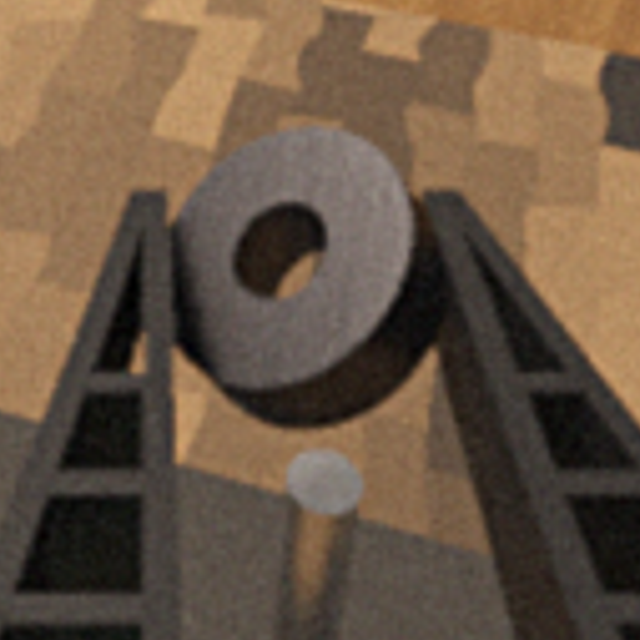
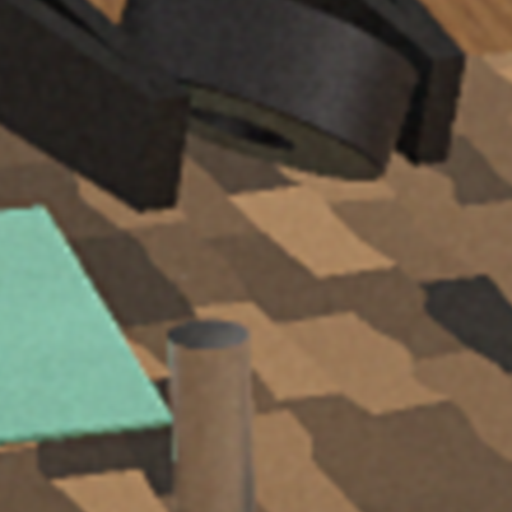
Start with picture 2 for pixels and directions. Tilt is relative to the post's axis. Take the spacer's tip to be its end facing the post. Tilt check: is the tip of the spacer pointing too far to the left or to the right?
left
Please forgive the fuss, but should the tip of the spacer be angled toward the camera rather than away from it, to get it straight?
No
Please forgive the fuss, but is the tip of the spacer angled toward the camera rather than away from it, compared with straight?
Yes
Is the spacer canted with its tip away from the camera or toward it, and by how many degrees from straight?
Tip toward the camera, 28°
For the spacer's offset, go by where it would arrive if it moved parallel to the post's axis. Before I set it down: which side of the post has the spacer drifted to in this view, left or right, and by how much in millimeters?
Right, 3.3 millimeters
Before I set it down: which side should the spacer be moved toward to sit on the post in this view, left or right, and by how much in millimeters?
Left, 3.3 millimeters
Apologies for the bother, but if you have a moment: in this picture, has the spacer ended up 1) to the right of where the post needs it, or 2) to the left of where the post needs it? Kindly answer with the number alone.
1
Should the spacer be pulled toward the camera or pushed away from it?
pushed
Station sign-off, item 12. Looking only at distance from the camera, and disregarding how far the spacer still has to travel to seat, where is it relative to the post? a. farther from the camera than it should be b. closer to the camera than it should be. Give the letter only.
b
